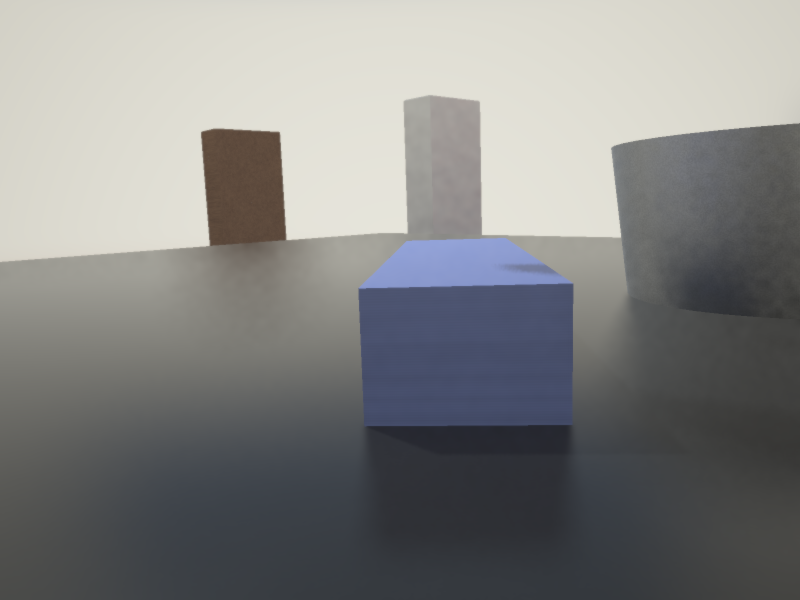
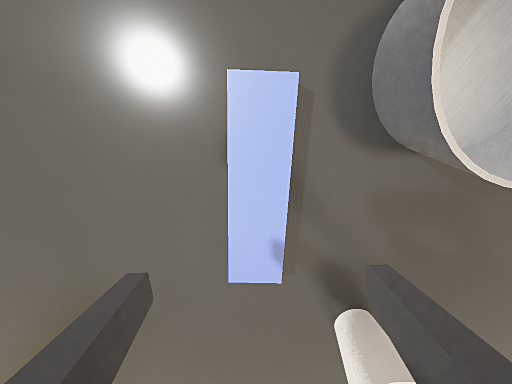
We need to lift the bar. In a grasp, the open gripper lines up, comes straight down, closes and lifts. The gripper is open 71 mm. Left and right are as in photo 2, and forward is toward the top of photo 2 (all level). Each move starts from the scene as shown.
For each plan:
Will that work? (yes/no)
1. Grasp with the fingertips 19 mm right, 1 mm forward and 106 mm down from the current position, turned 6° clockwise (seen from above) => no
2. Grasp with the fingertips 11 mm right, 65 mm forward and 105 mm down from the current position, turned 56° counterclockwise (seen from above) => no
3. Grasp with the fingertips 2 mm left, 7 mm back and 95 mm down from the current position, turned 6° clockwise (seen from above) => yes
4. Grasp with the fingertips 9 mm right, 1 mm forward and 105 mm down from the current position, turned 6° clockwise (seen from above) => yes
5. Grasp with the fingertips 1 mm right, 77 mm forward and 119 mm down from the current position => yes
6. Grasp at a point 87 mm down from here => no
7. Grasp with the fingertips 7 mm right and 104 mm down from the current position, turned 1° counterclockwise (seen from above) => yes
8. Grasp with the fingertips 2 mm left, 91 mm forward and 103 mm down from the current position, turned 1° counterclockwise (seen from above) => no
